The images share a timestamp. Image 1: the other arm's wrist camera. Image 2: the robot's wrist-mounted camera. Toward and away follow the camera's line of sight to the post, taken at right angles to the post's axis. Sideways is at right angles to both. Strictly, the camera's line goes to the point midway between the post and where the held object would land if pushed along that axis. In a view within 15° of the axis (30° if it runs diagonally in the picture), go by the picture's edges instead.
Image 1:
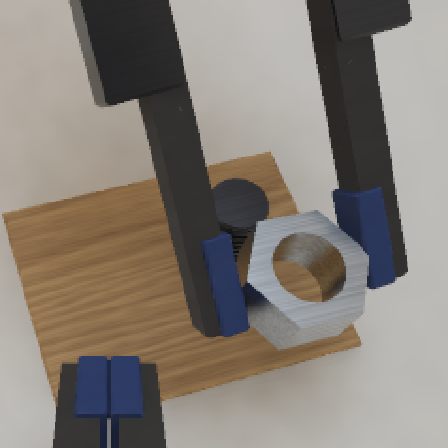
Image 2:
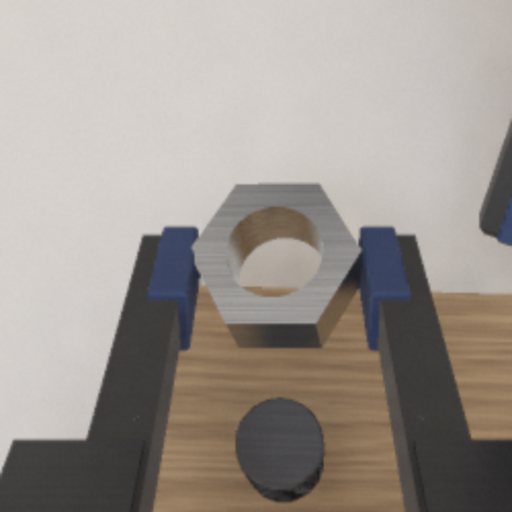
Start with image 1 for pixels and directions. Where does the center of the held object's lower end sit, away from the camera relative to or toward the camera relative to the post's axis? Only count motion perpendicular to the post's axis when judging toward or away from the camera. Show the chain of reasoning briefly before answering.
Bottom at (287, 292), post at (239, 202)
Gap along the axis ≈ 4.7 mm
Pushed straight on, it lands at (283, 299)
Its miss has a component of 72.1 px toward the camera
Scale that way ≈ 2.82 px/mm
Offset = 72.1 / 2.82 = 25.6 mm
Answer: Toward
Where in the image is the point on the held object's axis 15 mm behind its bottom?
(306, 270)
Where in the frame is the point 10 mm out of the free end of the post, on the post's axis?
(245, 184)
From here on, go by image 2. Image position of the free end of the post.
(279, 442)
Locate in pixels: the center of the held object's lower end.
(283, 279)
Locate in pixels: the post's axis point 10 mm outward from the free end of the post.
(277, 435)
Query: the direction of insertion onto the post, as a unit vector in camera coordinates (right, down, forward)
[0.04, 0.44, 0.90]
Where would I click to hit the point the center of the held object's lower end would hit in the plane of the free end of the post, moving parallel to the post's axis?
(283, 286)
